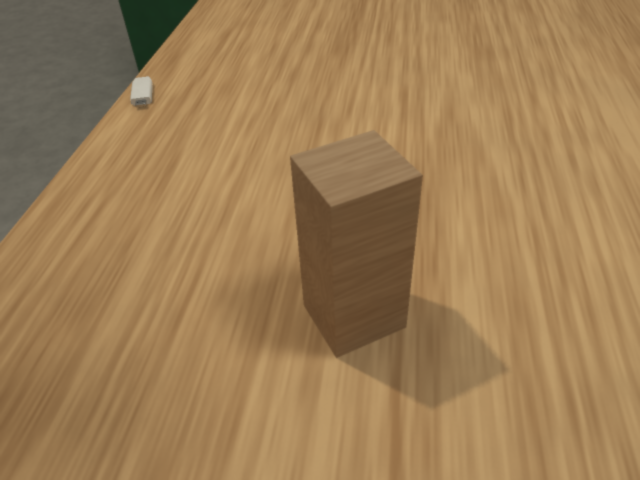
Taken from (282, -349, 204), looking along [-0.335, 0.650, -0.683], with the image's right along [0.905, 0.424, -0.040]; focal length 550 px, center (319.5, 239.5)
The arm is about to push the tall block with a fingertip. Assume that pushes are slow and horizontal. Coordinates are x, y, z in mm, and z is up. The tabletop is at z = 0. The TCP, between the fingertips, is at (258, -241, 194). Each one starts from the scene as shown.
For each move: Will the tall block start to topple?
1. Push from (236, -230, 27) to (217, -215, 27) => No.
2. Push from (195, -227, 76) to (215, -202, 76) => Yes.
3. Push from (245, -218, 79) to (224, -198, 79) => Yes.
